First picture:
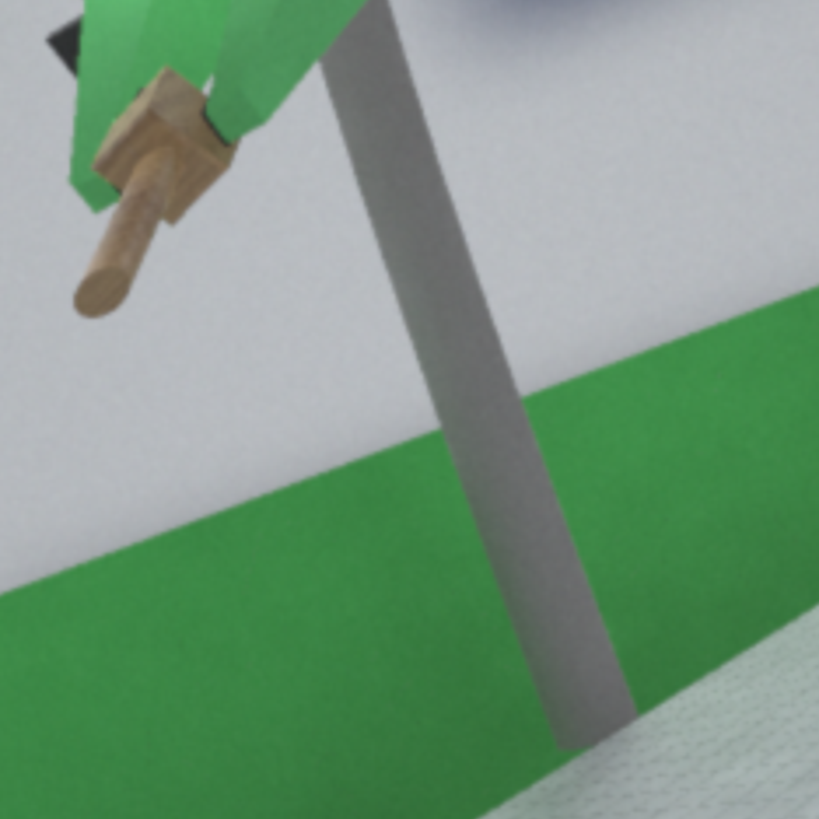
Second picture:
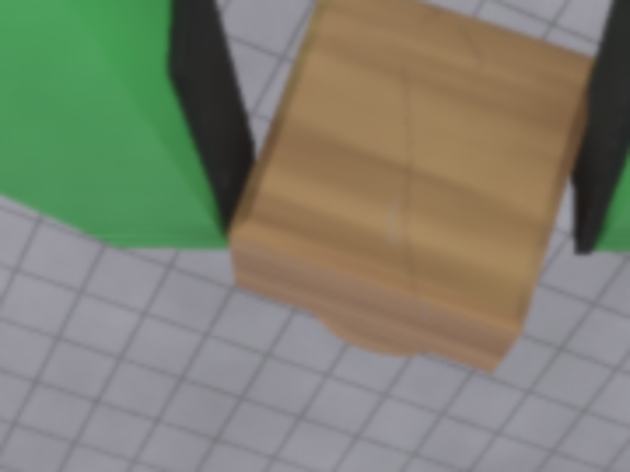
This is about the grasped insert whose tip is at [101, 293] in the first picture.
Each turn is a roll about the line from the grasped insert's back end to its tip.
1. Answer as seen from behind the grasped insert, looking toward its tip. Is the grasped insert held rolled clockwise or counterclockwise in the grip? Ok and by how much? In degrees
clockwise, 18°

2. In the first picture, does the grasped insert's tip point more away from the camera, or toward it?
toward

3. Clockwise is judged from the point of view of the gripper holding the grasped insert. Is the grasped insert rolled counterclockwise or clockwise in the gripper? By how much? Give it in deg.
clockwise, 18°

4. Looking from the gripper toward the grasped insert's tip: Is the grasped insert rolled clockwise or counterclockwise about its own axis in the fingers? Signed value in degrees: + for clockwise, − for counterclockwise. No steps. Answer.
18
